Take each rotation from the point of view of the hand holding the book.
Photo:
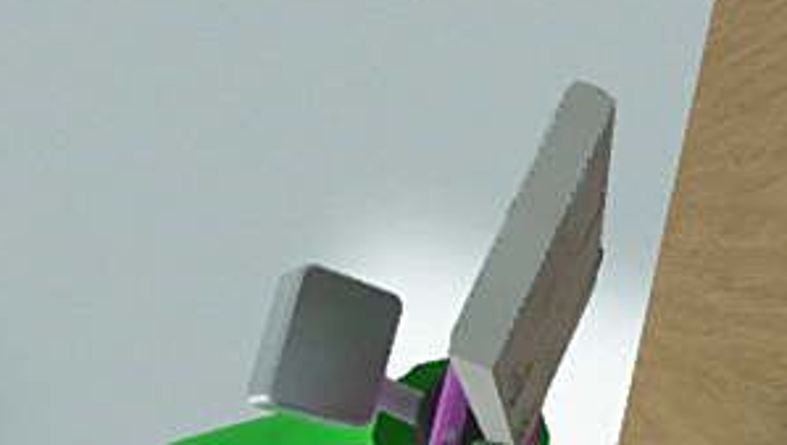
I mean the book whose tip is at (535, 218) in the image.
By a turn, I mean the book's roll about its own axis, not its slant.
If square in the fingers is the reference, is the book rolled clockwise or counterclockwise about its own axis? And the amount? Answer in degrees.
counterclockwise, 10°

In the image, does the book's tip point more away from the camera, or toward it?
toward
